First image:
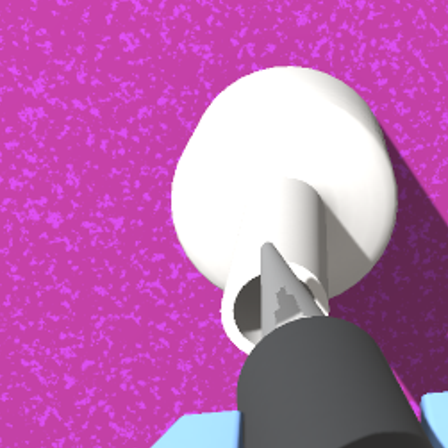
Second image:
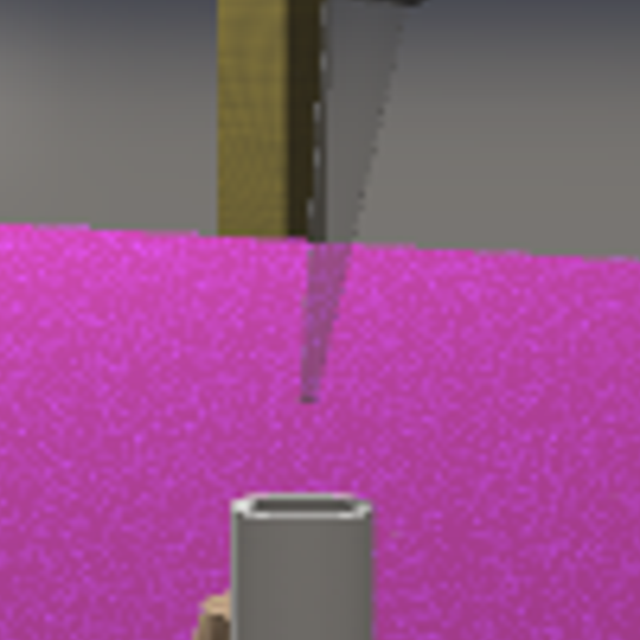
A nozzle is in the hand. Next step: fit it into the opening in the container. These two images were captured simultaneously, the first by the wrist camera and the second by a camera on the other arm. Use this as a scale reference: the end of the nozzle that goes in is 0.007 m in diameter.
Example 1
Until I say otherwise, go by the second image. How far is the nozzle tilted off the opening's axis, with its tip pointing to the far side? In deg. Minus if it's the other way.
-3
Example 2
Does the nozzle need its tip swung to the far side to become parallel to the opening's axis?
yes
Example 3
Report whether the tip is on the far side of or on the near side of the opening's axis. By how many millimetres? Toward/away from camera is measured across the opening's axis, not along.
10 mm to the far side
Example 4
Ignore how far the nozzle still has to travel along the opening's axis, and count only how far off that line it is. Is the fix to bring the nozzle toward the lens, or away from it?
Toward the lens, 10 mm.
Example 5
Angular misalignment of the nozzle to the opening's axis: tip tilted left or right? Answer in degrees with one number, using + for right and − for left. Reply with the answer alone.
-8
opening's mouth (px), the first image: [275, 311]
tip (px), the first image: [267, 248]
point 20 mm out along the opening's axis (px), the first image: [266, 396]
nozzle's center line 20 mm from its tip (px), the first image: [289, 314]
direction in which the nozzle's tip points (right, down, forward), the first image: [-0.26, -0.17, 0.95]
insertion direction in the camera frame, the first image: [-0.13, -0.22, 0.97]
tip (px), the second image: [306, 402]
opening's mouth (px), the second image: [302, 505]
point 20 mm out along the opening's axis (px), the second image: [304, 263]
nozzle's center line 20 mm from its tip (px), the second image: [341, 168]
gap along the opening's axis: 7 mm
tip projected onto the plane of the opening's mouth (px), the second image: [306, 484]
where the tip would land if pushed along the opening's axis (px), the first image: [270, 226]
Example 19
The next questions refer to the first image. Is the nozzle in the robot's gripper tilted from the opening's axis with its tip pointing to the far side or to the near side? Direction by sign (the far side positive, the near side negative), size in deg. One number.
4
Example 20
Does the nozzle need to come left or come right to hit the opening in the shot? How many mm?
Right, 2 mm
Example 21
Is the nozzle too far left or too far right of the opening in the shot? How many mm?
Left, 2 mm
